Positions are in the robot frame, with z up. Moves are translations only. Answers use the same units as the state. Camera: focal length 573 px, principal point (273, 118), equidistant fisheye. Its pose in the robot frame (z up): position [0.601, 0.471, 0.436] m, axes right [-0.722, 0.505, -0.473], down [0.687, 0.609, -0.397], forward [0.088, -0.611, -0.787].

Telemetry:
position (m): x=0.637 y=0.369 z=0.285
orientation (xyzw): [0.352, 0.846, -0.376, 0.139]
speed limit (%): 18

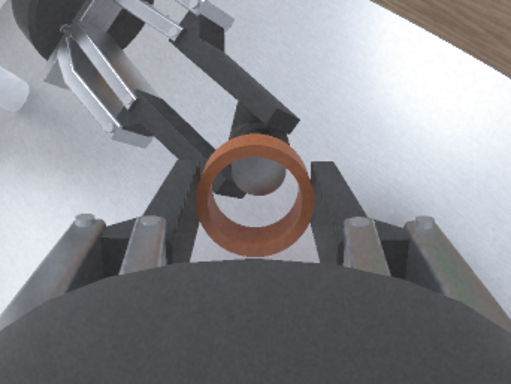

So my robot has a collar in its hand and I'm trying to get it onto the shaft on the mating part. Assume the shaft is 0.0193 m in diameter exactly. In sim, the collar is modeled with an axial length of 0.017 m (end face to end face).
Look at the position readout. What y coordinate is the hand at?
0.369
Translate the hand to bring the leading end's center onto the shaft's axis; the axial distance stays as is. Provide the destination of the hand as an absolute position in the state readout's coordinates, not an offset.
x=0.634 y=0.368 z=0.286
